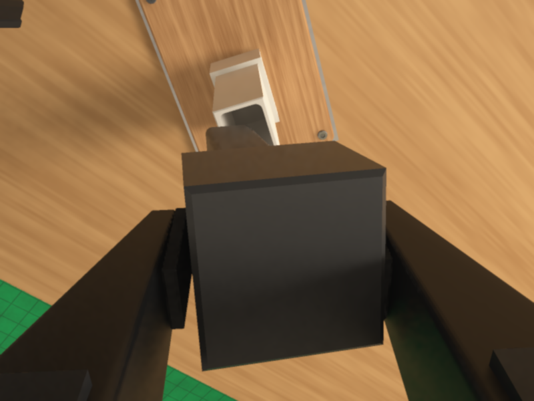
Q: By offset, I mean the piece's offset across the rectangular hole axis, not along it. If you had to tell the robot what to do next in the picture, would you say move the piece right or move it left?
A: I'd say move it right.
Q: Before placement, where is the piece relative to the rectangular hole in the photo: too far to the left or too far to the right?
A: It's too far to the left.
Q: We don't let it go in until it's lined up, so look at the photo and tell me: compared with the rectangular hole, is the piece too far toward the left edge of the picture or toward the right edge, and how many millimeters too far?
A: Toward the left edge, 6.5 mm
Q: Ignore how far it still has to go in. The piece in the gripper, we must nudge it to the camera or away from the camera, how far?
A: To the camera, 0.8 mm.
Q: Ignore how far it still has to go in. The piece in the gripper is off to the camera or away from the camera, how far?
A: Away from the camera, 0.8 mm.
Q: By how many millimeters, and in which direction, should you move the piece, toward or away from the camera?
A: 0.8 mm toward the camera
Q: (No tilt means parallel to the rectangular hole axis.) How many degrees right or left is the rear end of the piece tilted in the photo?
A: 7° right.
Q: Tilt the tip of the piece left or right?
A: Right
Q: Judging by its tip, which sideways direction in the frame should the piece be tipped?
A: Right
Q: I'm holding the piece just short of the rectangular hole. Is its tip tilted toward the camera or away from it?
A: Away from the camera.
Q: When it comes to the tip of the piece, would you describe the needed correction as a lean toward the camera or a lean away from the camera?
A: Toward
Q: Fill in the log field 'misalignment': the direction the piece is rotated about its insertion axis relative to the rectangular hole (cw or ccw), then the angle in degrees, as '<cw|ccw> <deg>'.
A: cw 15
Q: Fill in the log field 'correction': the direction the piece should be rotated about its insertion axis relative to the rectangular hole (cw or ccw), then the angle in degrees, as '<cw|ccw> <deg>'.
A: ccw 15
